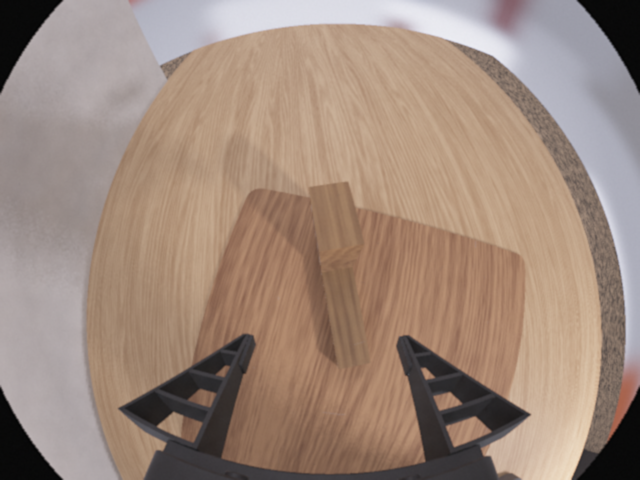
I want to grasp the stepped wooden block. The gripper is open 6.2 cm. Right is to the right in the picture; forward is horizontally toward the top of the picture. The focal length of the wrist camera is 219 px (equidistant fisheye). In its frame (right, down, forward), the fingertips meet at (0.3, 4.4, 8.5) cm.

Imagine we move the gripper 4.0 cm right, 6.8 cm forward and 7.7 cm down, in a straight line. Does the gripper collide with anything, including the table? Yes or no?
Yes

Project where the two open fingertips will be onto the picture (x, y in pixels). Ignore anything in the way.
(336, 245) and (407, 245)
